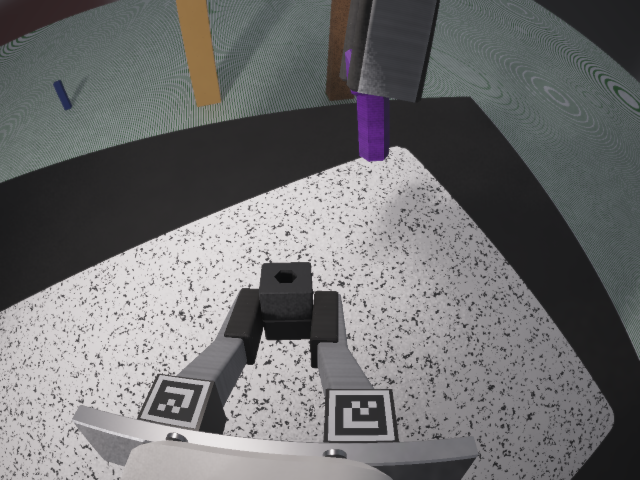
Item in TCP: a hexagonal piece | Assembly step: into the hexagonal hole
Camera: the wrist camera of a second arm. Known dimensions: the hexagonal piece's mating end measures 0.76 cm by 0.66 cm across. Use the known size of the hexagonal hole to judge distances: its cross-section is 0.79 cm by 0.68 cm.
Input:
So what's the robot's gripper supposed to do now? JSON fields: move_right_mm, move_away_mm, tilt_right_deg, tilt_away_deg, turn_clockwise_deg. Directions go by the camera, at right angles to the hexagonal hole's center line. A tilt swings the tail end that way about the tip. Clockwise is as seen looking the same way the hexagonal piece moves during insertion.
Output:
{"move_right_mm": -24.9, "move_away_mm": 6.3, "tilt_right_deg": 6, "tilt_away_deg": 10, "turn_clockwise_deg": -2}
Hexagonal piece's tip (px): (374, 154)
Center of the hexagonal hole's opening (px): (285, 276)
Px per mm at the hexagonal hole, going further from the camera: 1.9
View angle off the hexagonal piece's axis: 60°
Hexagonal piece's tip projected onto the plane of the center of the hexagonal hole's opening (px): (361, 290)
